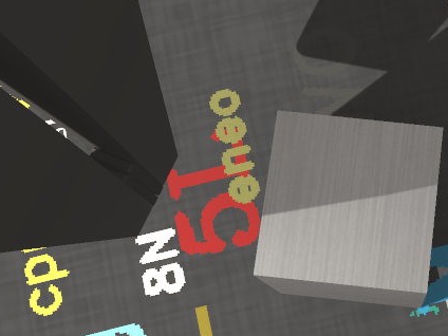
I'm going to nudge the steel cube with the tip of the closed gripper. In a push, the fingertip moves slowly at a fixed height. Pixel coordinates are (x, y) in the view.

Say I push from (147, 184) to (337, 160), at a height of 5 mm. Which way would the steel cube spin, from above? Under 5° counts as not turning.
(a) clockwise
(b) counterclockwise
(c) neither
a
